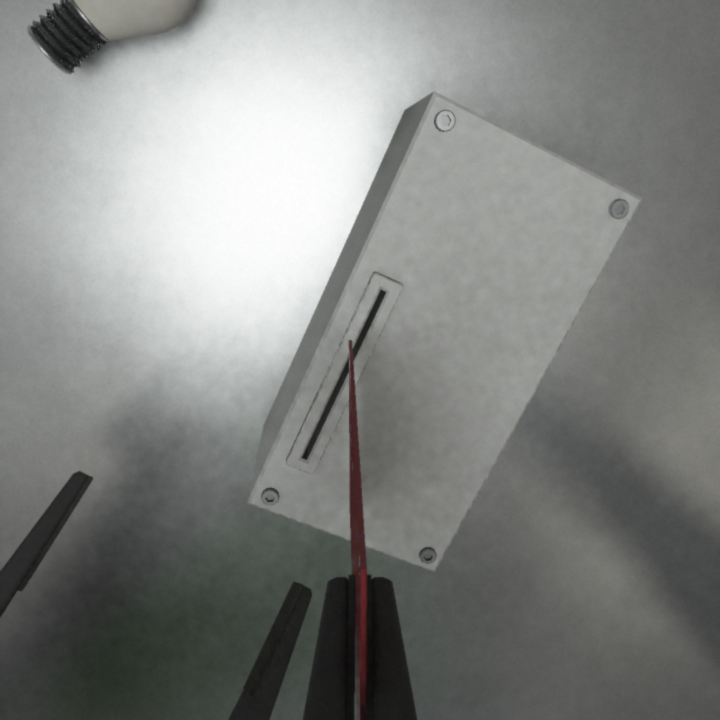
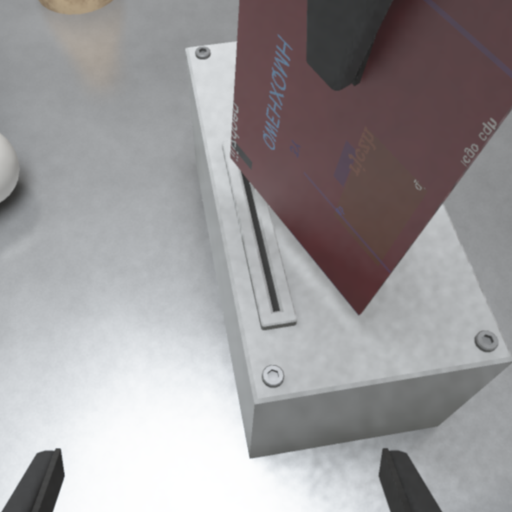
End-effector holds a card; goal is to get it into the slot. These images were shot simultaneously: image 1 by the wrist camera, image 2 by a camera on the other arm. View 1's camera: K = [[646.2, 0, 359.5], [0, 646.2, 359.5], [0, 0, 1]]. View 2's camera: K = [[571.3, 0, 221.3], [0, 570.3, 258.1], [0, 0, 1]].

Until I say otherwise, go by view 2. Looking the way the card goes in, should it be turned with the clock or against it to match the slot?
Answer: With it
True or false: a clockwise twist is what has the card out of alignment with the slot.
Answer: False
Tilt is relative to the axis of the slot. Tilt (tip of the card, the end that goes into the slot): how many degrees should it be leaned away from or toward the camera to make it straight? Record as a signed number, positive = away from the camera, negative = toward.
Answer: -6°
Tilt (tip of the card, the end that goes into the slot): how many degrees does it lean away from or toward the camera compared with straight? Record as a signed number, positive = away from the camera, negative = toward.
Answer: 6°
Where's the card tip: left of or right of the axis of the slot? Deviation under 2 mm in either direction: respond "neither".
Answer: right
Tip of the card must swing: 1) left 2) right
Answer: 2
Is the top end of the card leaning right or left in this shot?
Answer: Right.
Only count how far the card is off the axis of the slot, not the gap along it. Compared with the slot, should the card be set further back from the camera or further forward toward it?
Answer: Further back
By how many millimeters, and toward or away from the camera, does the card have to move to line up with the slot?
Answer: 8.0 mm away from the camera.
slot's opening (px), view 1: (342, 378)
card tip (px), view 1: (350, 431)
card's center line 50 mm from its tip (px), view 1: (356, 552)
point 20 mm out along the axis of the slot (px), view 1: (345, 403)
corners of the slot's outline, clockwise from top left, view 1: (380, 291), (386, 294), (307, 459), (301, 457)
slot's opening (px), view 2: (256, 221)
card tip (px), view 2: (291, 231)
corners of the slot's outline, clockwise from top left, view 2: (235, 149), (241, 148), (280, 308), (272, 309)
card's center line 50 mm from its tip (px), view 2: (329, 98)
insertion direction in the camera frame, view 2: [0.02, 0.51, 0.86]
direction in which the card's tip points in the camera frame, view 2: [-0.02, 0.42, 0.91]
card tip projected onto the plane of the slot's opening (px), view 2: (288, 249)
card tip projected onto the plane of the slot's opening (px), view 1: (349, 419)
